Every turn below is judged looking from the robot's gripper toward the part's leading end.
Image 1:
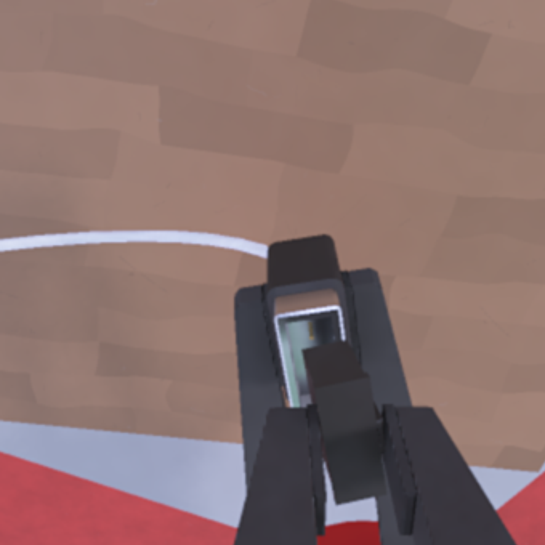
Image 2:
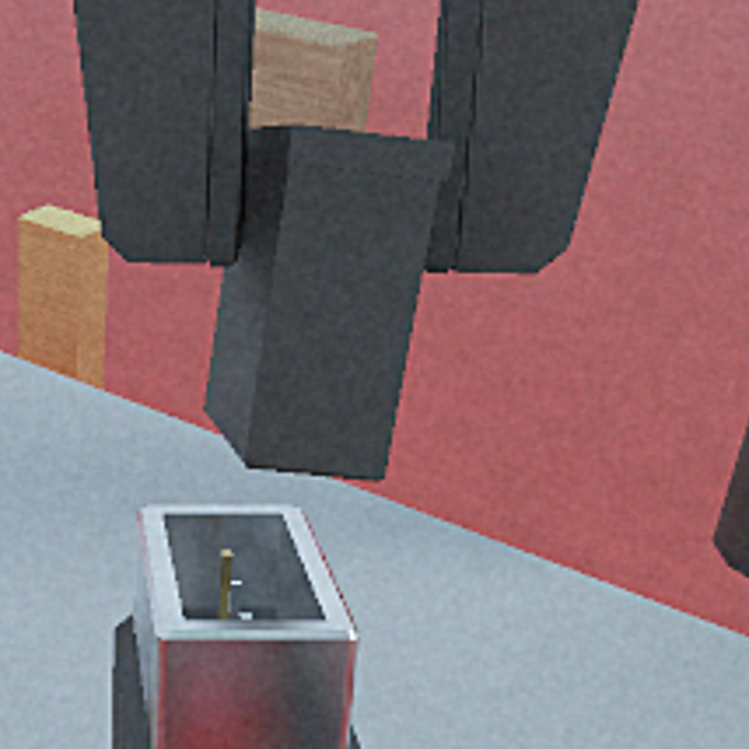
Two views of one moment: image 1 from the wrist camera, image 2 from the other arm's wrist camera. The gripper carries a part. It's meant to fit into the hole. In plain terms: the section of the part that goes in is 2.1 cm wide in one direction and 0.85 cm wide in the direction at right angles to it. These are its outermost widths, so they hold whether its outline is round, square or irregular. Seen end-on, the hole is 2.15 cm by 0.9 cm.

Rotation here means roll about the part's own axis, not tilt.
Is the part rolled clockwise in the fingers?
no
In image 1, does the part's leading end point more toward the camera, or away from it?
away
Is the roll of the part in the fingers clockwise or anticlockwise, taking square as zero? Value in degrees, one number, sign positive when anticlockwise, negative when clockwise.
10.5
